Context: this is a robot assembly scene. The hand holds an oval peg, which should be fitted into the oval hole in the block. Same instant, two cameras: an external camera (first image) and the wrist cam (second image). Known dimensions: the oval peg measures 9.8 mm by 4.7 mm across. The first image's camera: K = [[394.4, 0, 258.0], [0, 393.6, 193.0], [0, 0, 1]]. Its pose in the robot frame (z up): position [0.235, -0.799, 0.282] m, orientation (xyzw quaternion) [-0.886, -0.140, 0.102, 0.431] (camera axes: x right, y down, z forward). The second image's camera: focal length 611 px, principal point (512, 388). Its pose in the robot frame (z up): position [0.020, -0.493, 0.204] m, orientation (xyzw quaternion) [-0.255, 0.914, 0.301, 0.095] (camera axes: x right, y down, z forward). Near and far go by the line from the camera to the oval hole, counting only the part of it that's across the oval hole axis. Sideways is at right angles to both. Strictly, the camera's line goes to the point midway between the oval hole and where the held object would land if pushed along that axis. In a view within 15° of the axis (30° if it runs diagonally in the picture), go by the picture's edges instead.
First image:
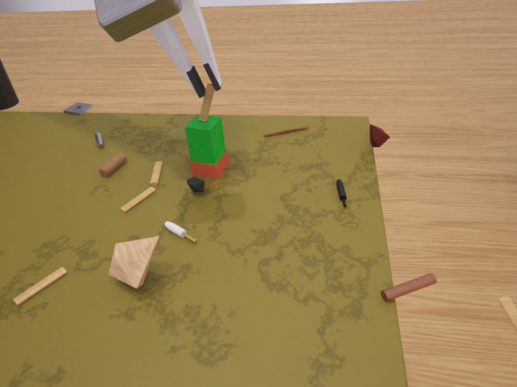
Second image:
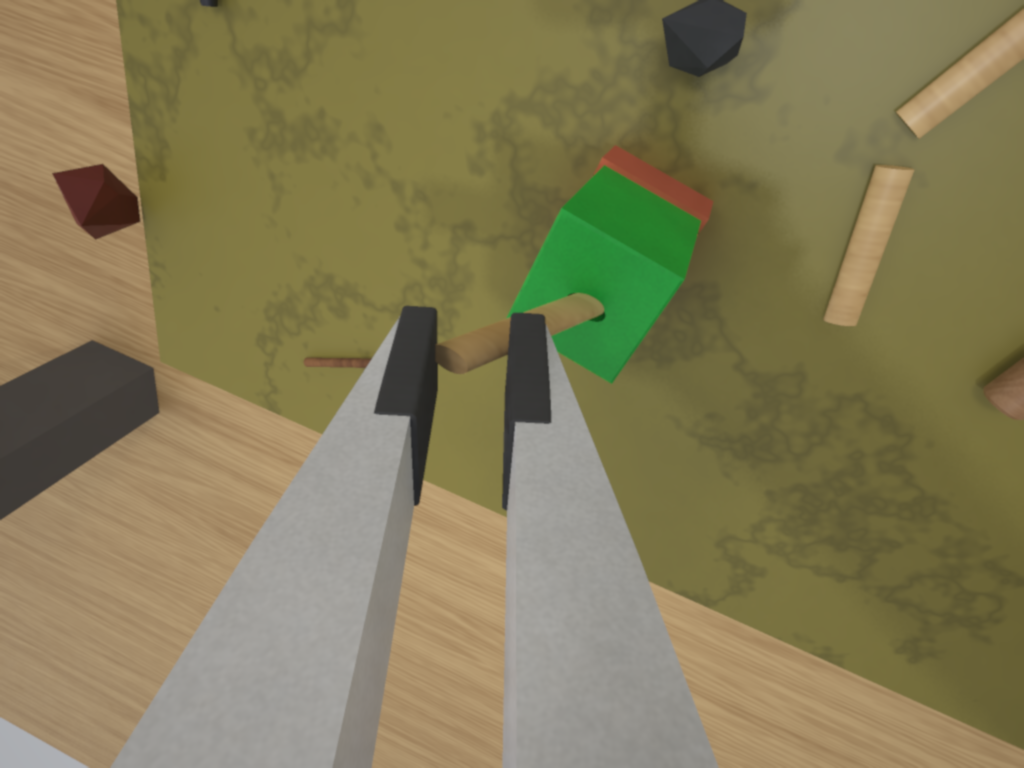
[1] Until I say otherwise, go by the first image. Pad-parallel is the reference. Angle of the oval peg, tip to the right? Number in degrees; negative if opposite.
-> -39.3
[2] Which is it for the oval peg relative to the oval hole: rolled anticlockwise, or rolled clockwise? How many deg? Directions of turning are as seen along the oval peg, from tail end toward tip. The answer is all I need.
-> anticlockwise, 19.5°
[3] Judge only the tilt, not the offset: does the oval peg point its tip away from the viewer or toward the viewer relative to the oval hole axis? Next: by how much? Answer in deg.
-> away, 8.6°
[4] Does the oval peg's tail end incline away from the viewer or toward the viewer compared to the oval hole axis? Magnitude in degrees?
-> toward, 8.6°
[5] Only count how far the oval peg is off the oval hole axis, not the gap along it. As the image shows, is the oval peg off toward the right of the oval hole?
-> No
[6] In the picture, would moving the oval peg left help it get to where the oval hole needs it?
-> No
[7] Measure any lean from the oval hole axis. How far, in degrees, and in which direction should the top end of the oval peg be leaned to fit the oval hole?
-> 19.1° to the left
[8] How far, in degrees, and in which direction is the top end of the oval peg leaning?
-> 19.1° to the right
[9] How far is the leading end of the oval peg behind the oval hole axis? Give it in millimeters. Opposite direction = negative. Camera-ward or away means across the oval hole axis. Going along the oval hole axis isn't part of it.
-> -1.7
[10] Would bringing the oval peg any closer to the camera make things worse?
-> Yes
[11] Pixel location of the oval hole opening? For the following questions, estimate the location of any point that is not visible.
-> (203, 121)
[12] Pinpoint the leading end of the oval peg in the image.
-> (202, 120)
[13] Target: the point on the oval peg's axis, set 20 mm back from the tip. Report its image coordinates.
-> (206, 106)
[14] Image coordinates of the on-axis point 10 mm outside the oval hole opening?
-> (202, 113)
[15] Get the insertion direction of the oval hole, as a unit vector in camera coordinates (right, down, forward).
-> [0.06, 0.79, 0.61]
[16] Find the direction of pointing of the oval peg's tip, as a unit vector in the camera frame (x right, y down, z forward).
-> [-0.29, 0.71, 0.64]
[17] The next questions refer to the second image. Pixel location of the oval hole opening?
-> (585, 307)
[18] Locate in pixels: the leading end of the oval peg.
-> (586, 304)
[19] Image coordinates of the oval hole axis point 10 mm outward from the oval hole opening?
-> (575, 324)
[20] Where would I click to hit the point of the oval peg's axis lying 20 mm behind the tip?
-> (537, 323)
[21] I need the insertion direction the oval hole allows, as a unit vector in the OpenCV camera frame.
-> [0.33, -0.50, 0.80]
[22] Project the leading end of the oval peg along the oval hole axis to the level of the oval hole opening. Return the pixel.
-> (588, 301)
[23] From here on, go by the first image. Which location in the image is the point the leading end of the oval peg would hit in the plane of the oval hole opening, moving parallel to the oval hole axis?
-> (203, 121)
